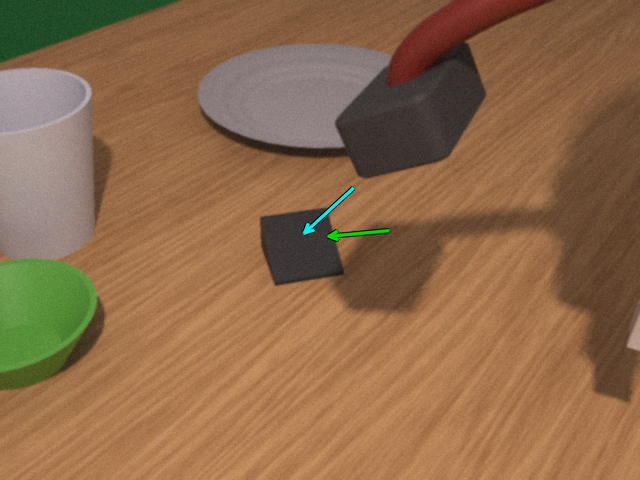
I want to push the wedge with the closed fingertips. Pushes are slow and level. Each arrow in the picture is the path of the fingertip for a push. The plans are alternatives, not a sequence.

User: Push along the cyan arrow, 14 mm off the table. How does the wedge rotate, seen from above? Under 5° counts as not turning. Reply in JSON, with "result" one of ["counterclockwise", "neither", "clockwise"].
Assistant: {"result": "clockwise"}

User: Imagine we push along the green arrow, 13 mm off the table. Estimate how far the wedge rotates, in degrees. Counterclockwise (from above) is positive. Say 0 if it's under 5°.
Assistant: 0

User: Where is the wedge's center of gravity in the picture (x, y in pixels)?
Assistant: (299, 245)
